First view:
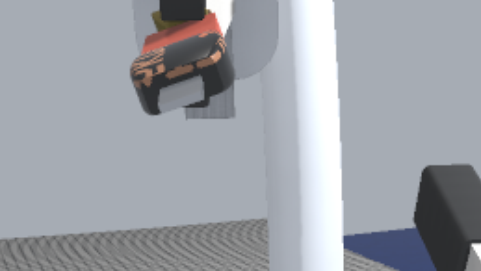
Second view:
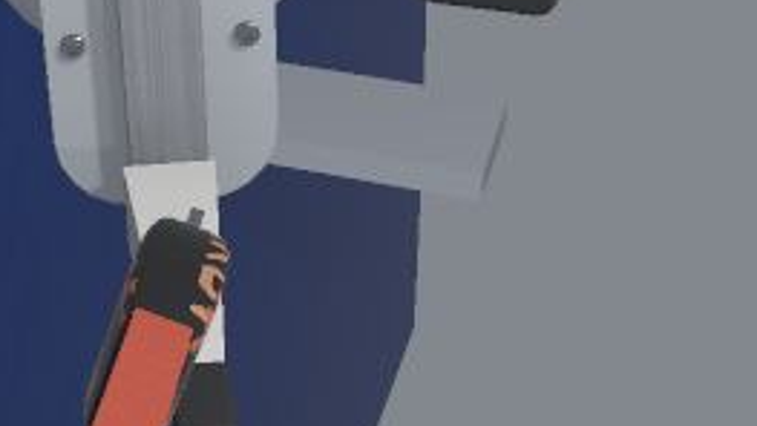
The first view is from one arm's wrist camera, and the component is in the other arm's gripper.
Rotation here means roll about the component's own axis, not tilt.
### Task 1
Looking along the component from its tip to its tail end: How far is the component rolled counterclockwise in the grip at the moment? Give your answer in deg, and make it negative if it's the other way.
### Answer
16.7

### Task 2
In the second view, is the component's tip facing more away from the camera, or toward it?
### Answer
away

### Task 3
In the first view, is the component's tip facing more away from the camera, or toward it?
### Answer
toward
